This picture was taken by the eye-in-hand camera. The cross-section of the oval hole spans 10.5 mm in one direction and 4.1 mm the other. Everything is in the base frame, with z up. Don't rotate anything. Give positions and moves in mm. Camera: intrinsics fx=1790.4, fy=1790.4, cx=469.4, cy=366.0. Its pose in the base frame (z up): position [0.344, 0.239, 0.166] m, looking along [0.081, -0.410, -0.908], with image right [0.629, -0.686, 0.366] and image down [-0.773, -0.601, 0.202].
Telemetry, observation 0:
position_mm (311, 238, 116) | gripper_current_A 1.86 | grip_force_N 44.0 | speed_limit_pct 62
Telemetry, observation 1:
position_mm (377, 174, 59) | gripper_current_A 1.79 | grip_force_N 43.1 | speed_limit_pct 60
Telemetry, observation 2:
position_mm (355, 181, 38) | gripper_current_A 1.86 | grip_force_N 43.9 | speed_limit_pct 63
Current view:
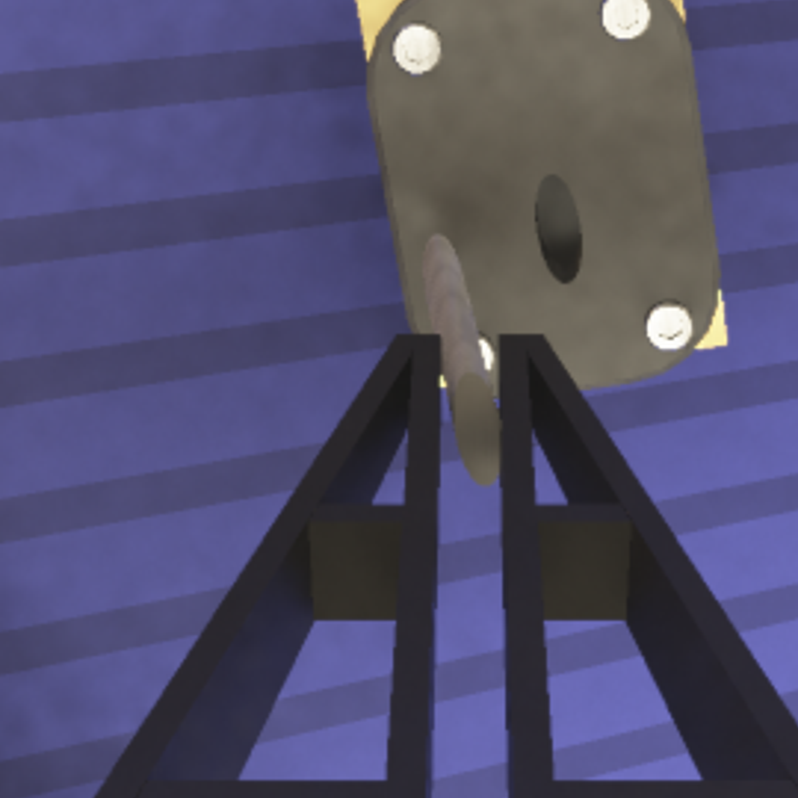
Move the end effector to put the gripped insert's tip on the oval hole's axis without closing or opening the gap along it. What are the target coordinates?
(363, 176, 42)

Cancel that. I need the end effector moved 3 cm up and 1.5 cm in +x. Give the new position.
(370, 181, 68)

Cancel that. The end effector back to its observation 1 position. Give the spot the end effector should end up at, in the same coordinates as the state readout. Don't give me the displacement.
(377, 174, 59)

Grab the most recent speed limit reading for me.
63%
